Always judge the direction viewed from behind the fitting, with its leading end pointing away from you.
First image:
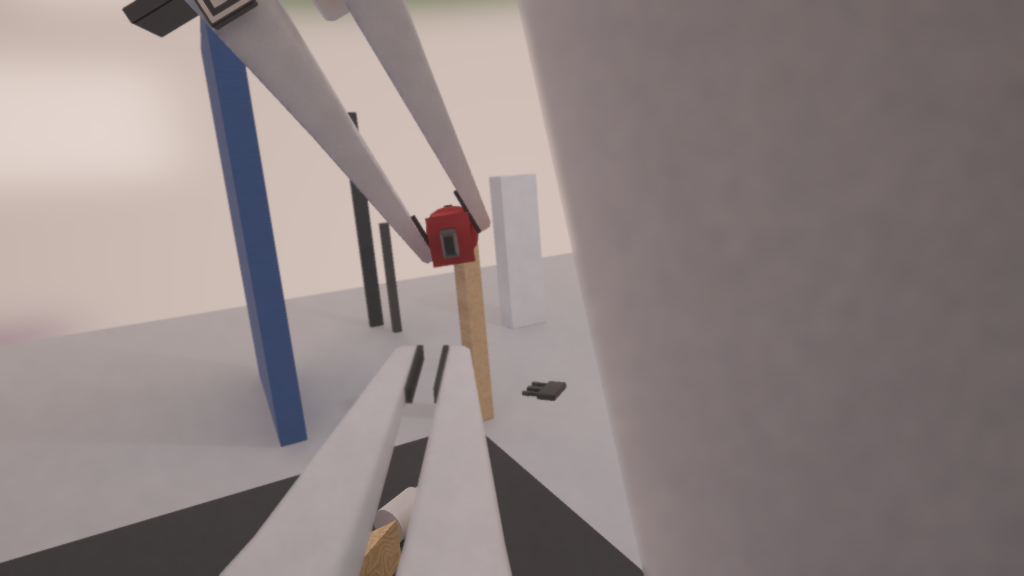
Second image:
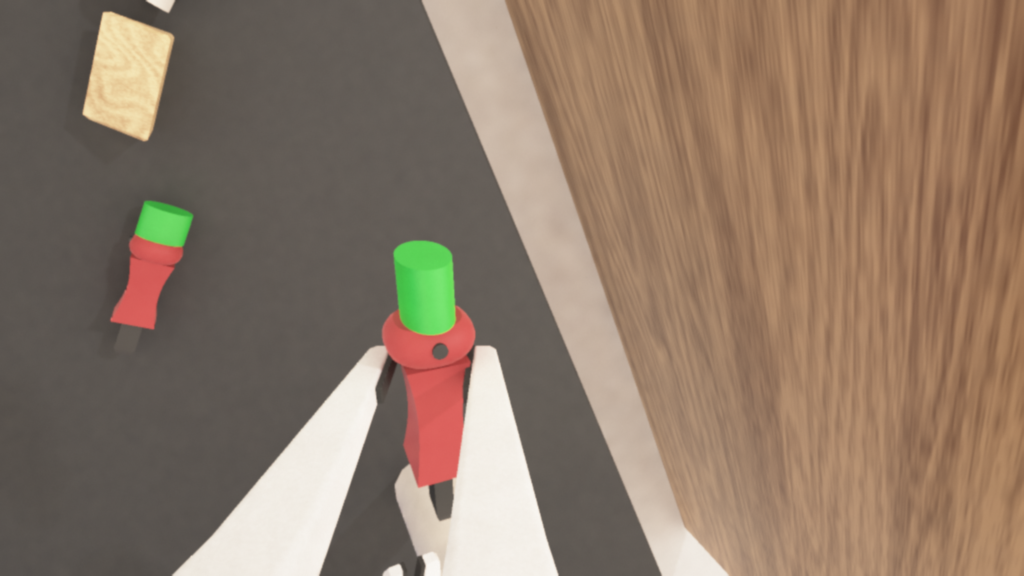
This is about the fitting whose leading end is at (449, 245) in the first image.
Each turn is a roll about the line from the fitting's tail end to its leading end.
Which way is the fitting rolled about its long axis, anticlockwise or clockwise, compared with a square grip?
anticlockwise

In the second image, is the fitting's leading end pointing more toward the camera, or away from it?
away

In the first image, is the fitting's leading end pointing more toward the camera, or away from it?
toward

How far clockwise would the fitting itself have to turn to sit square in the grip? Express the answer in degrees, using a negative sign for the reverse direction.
21.9
